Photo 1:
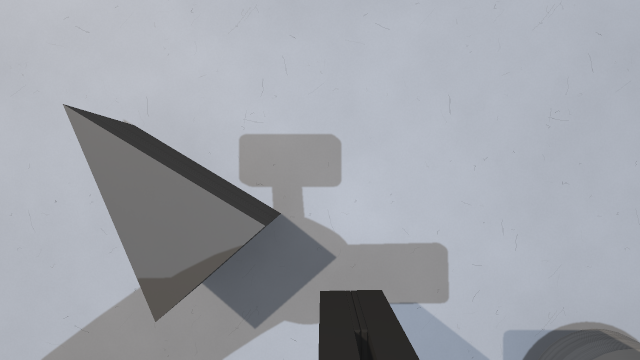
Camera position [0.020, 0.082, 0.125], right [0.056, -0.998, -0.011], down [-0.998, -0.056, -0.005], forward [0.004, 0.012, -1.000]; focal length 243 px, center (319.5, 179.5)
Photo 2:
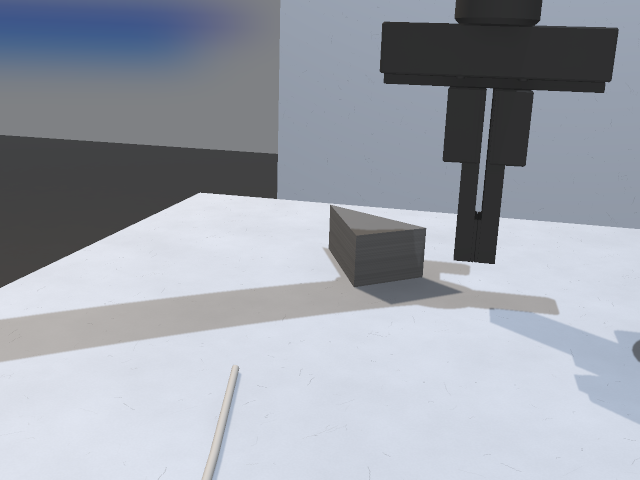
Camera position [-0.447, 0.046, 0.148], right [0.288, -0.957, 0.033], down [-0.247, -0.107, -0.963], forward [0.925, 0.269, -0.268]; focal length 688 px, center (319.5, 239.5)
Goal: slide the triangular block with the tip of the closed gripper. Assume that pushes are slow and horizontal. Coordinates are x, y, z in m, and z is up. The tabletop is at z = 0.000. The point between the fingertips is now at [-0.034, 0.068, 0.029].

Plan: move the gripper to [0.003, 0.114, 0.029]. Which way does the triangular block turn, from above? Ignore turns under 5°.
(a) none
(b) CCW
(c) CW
b

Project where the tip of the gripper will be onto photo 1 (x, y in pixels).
[240, 220]

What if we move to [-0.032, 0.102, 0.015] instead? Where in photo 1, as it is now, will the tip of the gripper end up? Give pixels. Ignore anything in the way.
[273, 293]

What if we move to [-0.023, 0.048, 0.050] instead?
[427, 326]
